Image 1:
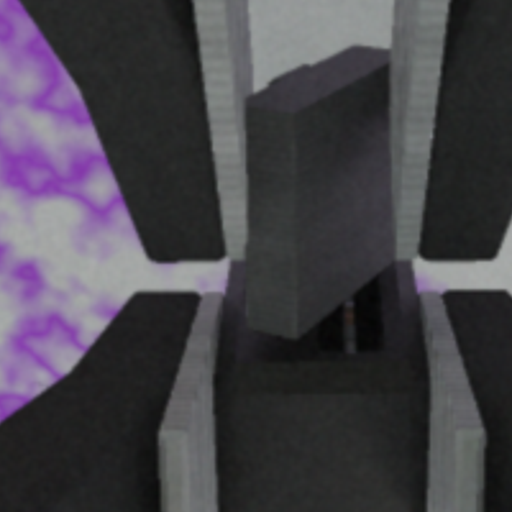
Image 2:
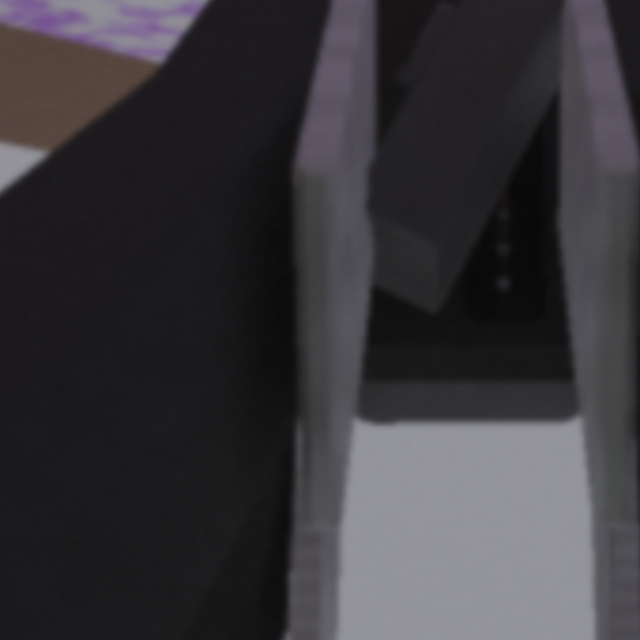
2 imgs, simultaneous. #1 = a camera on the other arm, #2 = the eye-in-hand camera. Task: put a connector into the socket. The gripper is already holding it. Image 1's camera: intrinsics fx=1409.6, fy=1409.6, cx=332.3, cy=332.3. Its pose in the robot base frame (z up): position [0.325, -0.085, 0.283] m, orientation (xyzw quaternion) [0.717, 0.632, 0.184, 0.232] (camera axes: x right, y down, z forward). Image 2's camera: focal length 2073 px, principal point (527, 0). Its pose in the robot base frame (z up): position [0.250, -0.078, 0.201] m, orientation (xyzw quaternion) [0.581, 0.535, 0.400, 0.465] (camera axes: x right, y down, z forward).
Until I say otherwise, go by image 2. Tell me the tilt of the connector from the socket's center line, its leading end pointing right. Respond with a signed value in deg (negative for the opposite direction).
0

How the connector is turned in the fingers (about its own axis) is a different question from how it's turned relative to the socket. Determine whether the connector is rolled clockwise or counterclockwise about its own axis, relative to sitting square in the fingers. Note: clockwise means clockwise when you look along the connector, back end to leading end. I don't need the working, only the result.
Clockwise
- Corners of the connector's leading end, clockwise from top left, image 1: (244, 330), (350, 250), (398, 259), (296, 342)
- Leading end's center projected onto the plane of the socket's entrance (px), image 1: (325, 300)
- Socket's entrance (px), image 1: (349, 300)
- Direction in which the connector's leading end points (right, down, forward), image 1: [0.00, 0.91, 0.42]
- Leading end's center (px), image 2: (472, 171)
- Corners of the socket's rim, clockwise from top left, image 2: (463, 34), (541, 34), (545, 321), (463, 321)

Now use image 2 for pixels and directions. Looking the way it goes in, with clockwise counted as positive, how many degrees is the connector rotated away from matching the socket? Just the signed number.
+27

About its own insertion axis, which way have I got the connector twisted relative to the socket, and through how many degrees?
Clockwise, through 27 degrees.

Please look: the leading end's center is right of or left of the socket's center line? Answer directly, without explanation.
Left

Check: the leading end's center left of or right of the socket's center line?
Left
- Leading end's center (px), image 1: (325, 293)
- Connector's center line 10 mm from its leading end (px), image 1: (326, 186)

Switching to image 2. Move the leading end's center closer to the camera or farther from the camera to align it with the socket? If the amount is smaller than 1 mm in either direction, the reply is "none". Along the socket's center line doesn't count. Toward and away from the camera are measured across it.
none
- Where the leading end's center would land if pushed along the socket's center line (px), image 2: (472, 175)
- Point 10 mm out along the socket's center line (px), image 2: (506, 125)
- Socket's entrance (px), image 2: (503, 173)

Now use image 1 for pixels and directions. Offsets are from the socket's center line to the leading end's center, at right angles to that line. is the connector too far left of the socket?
yes

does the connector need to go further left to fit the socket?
no

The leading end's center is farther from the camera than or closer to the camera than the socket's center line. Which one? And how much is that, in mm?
0.1 mm closer

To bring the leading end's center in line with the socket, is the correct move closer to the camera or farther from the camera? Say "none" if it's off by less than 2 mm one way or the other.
none
